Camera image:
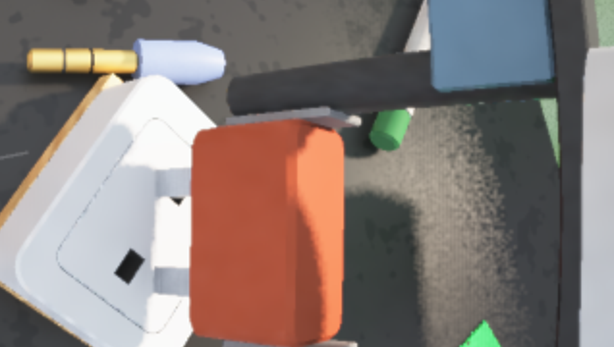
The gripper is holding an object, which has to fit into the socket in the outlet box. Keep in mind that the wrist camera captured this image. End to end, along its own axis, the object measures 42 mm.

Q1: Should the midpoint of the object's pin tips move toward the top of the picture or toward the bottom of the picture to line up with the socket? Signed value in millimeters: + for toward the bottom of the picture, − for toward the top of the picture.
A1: -0.9

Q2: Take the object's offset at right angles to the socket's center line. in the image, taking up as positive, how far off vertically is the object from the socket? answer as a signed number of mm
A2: -0.9 mm

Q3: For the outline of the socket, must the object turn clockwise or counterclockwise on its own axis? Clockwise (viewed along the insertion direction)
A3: clockwise

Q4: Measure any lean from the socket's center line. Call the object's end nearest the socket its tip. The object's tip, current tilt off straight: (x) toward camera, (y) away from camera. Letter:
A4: x

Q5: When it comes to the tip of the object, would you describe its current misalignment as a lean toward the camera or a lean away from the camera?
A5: Toward

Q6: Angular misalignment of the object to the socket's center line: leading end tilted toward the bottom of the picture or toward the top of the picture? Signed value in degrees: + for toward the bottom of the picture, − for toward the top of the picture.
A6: +5

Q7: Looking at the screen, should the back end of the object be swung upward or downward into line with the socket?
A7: downward
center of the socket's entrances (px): (155, 227)
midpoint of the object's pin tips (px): (159, 231)
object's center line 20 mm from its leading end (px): (229, 232)
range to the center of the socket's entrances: 15.6 cm
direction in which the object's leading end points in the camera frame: [-0.75, 0.00, 0.66]
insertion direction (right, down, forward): [-0.53, -0.05, 0.85]
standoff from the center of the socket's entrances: 1.4 mm
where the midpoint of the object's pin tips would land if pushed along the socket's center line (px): (156, 231)
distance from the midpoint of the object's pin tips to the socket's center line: 1.0 mm
